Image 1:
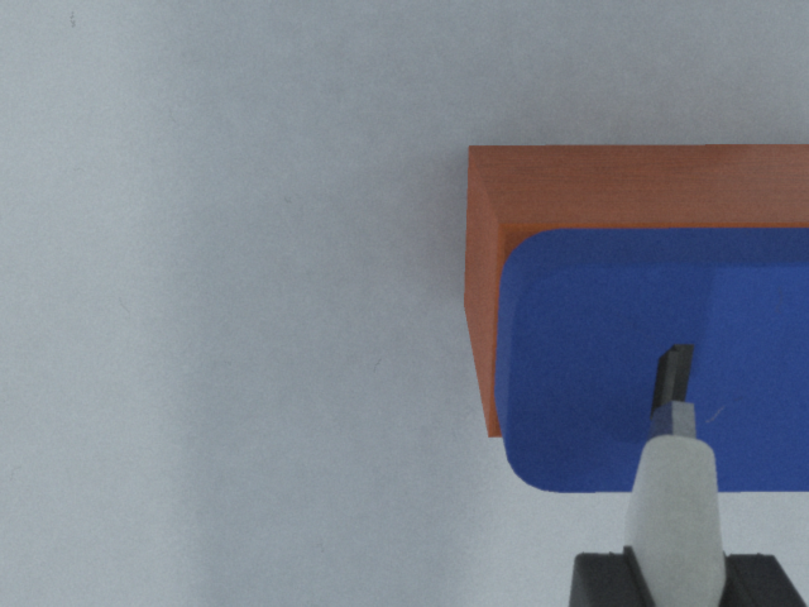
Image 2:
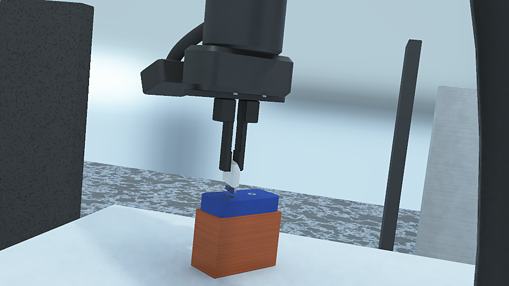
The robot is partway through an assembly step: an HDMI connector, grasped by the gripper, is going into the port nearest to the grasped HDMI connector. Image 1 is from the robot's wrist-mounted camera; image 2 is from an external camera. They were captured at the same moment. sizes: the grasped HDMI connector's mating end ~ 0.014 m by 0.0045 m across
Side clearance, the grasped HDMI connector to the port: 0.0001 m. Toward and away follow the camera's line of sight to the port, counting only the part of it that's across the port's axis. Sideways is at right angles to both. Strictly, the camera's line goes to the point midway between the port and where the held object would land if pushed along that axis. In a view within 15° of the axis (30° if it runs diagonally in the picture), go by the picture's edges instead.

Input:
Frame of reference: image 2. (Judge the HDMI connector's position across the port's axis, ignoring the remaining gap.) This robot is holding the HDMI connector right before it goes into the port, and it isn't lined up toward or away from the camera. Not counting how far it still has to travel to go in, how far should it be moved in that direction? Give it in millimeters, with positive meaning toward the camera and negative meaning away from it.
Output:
-4.3 mm

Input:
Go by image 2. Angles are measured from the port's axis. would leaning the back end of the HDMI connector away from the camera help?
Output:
yes
